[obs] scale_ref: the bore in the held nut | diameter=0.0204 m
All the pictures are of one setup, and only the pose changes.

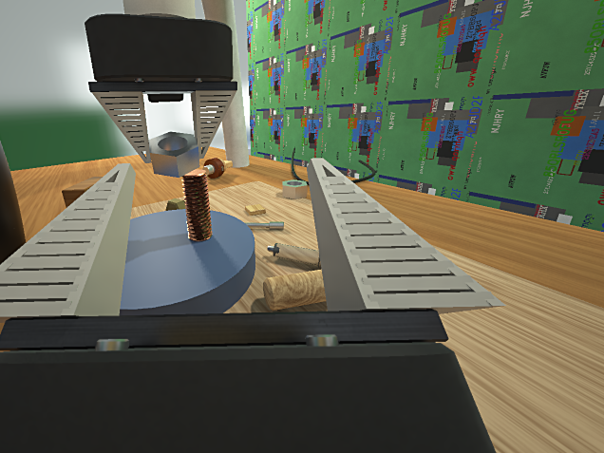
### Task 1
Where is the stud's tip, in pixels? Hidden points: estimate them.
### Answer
(193, 172)

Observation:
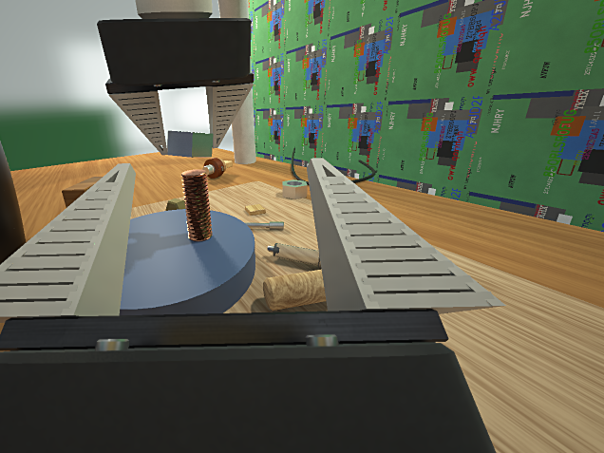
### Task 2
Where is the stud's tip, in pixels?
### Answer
(193, 172)

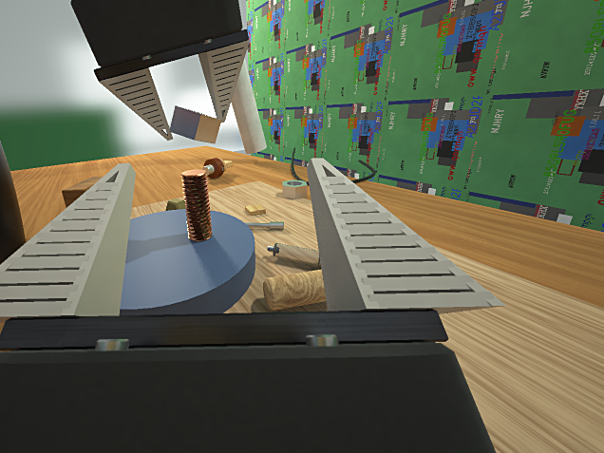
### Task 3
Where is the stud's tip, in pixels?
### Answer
(193, 172)

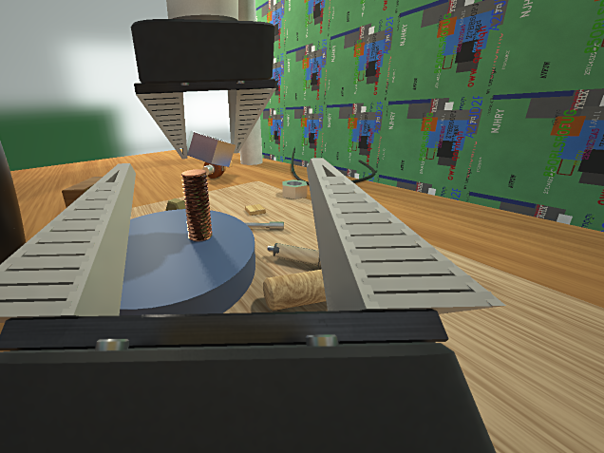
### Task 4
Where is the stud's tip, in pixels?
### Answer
(193, 172)

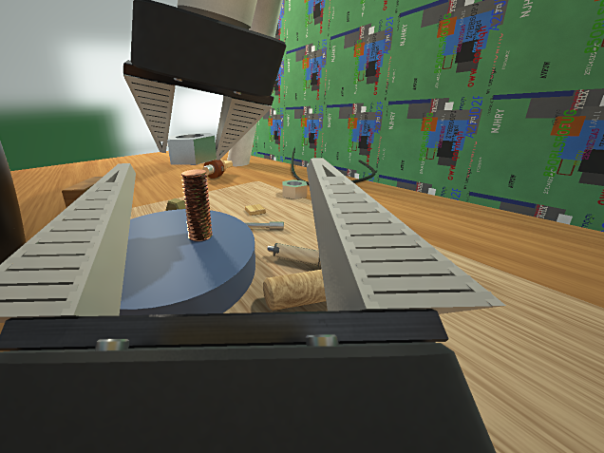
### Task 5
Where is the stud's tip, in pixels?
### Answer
(193, 172)

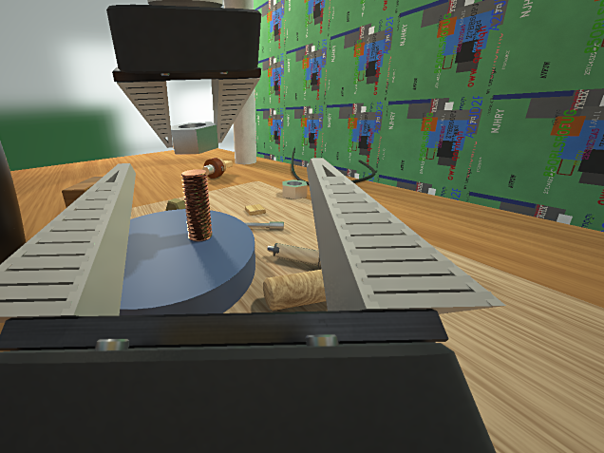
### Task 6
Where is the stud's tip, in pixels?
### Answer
(193, 172)

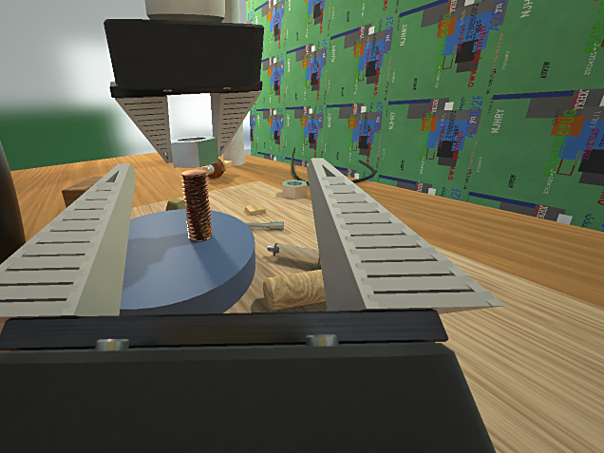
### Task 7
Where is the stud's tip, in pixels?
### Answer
(193, 172)

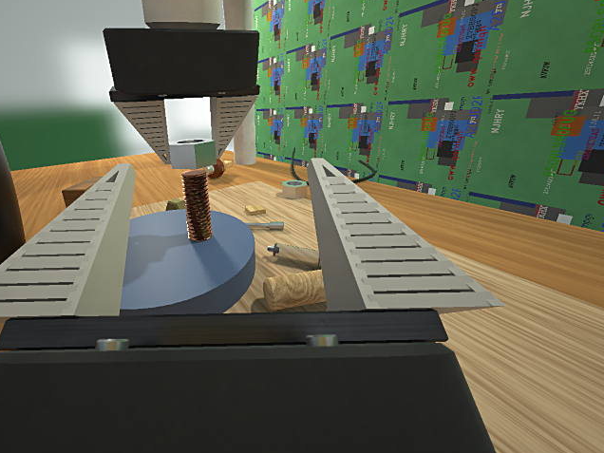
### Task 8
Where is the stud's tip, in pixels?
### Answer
(193, 172)
